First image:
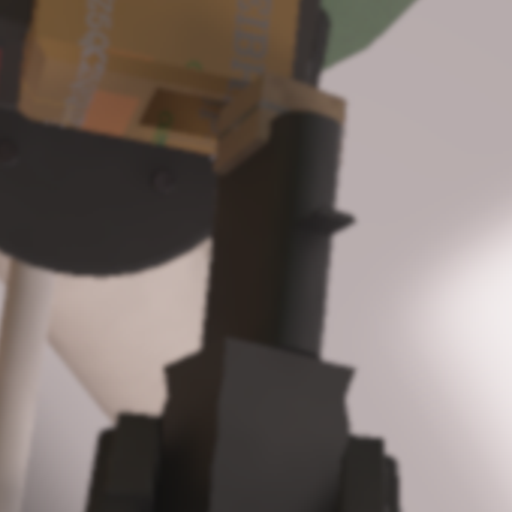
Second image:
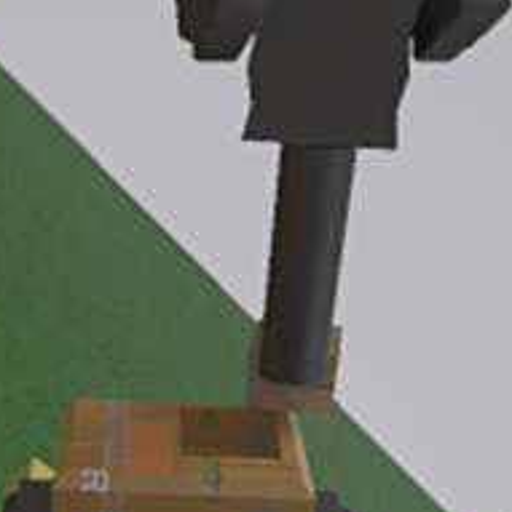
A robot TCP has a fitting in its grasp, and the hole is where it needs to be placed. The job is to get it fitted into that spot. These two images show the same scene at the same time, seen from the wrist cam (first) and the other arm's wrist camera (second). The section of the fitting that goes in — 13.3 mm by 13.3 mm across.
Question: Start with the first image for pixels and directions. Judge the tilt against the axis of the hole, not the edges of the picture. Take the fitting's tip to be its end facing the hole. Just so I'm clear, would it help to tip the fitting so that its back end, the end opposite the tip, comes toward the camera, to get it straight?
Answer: No
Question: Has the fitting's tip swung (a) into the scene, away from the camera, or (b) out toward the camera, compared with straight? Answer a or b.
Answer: a
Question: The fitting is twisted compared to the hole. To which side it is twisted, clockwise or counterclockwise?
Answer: Clockwise
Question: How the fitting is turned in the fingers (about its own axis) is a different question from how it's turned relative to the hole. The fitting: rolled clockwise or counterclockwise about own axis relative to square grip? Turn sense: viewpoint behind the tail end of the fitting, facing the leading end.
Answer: clockwise
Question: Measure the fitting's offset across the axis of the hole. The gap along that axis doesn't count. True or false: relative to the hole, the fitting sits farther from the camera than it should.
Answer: False
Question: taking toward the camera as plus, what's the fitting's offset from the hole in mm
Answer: +9 mm
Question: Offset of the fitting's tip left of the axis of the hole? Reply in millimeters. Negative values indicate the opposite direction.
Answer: -13
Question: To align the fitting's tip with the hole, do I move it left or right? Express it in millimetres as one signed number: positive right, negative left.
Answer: -13
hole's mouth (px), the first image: (193, 116)
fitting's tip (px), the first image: (282, 102)
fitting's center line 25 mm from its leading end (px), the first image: (265, 272)
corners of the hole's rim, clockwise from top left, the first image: (156, 86), (253, 106), (226, 142), (136, 124)
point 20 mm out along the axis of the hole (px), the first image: (179, 246)
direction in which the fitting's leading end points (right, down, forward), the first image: [0.10, -0.99, 0.09]
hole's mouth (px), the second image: (229, 433)
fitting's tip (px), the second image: (290, 395)
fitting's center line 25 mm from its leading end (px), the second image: (309, 234)
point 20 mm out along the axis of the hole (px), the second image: (243, 304)
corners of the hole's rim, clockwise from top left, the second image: (179, 408), (273, 412), (282, 459), (181, 455)
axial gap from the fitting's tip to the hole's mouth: 1 mm
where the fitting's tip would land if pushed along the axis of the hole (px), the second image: (289, 399)
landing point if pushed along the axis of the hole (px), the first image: (283, 98)
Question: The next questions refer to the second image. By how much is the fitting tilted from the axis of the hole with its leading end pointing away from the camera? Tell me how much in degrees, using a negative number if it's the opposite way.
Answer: -3
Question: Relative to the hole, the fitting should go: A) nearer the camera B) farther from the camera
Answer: A
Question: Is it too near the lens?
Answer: No
